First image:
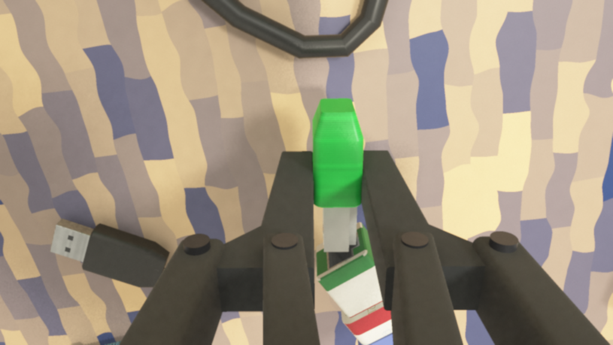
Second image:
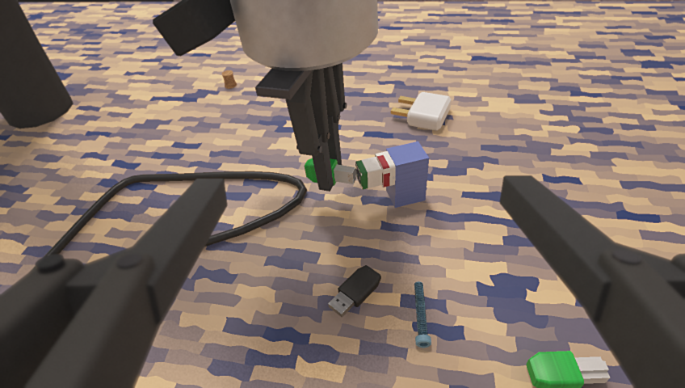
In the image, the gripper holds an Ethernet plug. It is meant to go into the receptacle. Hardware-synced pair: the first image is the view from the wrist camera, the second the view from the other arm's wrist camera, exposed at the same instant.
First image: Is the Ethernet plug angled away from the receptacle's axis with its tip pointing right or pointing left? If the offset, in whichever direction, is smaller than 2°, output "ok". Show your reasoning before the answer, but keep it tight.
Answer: Tip at (335, 240)
30 mm back along its center line: (336, 138)
If it were straight, that would be at (270, 158)
The difference has a component of 63.4 px right
At about 3.95 px/mm, that's 63.4 / 3.95 = 16.1 mm
Its back end leans asin(16.1 / 30) = 32° that way, so its tip points left
So: Left
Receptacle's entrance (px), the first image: (339, 249)
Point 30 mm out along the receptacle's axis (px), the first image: (275, 169)
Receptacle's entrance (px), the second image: (358, 175)
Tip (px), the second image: (354, 175)
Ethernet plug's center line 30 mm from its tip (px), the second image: (317, 170)
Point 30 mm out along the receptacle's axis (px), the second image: (319, 184)
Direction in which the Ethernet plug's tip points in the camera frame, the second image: [0.94, 0.16, -0.30]
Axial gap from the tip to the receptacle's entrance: 3.1 mm
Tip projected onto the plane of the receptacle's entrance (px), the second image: (358, 174)
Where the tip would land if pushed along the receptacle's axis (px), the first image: (341, 248)

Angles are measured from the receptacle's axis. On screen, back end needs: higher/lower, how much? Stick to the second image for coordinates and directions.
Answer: Lower, 21°

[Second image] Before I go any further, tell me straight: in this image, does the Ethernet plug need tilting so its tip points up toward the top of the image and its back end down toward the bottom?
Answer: Yes
